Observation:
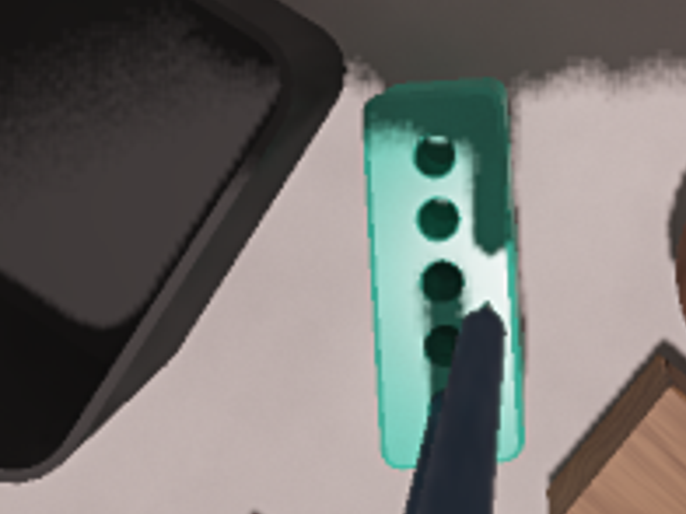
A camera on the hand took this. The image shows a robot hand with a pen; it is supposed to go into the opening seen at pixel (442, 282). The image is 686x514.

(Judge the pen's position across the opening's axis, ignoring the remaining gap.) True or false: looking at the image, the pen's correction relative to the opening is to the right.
False
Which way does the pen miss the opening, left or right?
right
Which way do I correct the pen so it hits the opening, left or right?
left
